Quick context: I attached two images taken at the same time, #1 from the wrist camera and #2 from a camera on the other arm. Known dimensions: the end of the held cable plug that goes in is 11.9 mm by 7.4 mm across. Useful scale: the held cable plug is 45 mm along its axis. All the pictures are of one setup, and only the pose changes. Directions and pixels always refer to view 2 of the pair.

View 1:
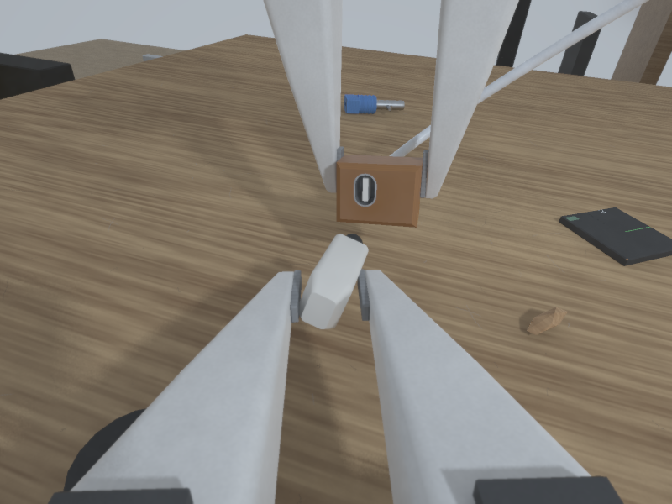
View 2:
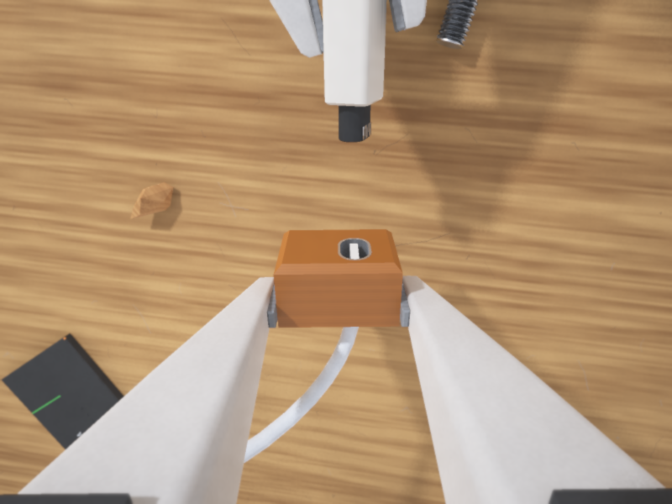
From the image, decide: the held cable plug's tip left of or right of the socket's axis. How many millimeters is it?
left, 0.2 mm
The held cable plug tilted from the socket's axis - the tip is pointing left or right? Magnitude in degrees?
0.0 degrees
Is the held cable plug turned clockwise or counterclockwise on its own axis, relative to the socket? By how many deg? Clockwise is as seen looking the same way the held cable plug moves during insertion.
clockwise, 21.4 degrees
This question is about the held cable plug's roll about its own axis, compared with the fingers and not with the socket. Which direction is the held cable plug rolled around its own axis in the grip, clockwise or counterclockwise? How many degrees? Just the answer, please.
clockwise, 21.9 degrees
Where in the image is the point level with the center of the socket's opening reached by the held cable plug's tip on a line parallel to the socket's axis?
(353, 228)

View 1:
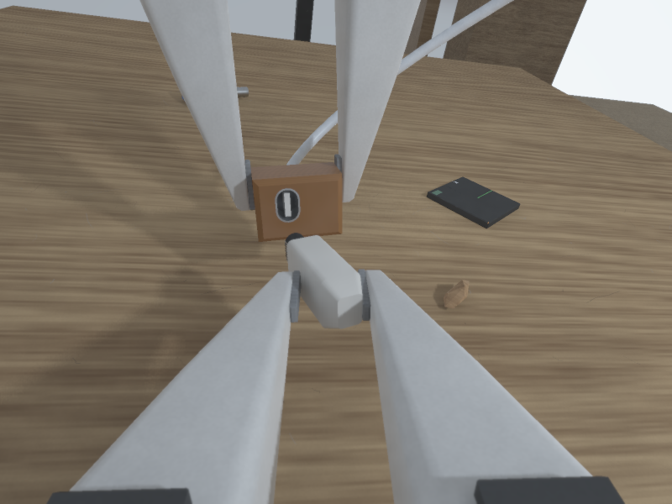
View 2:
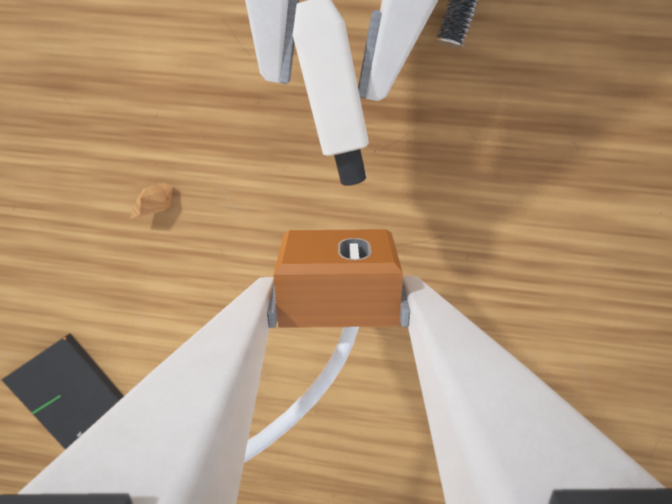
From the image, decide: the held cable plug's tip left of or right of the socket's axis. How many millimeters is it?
left, 0.5 mm
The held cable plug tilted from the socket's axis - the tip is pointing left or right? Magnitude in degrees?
right, 12.6 degrees
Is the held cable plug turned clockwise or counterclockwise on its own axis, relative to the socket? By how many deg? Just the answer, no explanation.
0.0 degrees
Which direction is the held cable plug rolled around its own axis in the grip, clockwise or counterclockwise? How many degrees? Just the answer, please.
counterclockwise, 0.3 degrees
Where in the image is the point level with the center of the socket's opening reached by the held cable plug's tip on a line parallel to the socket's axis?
(352, 234)

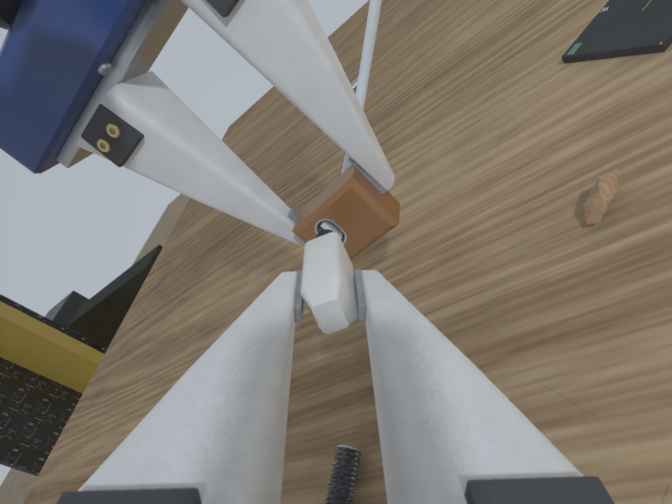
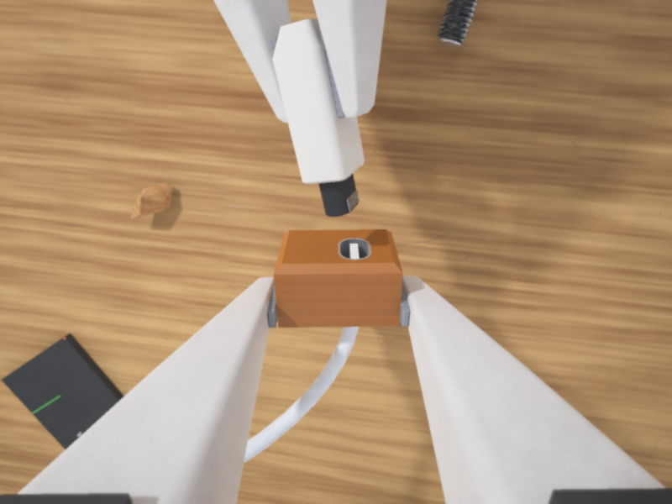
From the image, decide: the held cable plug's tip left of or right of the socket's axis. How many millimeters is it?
left, 3.4 mm
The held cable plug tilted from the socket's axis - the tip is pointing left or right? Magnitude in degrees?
right, 11.1 degrees
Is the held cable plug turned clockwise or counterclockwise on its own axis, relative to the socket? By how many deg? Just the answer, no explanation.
clockwise, 22.5 degrees
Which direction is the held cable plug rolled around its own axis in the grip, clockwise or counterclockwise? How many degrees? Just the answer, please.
counterclockwise, 22.4 degrees
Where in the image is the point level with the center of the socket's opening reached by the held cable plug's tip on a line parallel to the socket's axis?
(342, 250)
